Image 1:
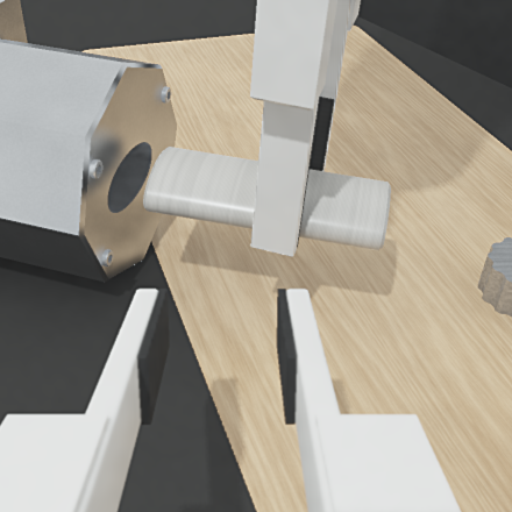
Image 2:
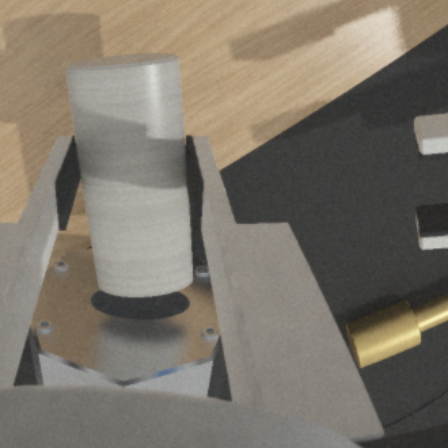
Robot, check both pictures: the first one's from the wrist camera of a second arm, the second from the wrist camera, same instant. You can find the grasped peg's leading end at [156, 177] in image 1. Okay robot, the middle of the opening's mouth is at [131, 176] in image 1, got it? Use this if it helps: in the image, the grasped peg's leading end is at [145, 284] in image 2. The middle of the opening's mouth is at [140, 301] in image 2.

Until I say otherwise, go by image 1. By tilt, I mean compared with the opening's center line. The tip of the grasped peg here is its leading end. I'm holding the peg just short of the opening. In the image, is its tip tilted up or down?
Down
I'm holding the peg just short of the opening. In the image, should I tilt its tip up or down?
Up
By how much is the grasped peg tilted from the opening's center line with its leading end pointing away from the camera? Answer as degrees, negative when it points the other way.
-7
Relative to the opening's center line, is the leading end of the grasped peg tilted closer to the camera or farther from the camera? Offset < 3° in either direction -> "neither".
closer
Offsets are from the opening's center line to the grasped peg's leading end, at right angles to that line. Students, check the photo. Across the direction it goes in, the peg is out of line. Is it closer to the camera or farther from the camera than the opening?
Closer
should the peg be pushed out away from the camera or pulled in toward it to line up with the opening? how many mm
pushed out away from the camera, 3.5 mm
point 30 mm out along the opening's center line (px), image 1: [207, 192]
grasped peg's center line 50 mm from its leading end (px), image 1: [294, 200]
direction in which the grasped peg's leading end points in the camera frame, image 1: [-0.98, -0.18, 0.11]
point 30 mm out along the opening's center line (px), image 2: [141, 237]
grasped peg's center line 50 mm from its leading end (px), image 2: [131, 158]
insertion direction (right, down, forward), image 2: [-0.03, 0.92, 0.39]
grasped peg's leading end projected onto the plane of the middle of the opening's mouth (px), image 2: [145, 307]
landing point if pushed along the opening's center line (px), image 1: [128, 171]
